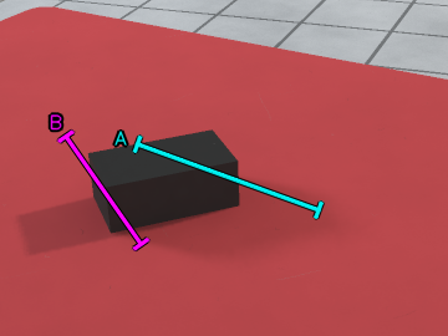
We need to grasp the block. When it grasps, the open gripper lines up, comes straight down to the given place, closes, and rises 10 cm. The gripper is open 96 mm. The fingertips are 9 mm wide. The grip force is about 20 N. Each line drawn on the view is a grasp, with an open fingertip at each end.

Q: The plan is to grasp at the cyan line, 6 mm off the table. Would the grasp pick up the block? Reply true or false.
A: false
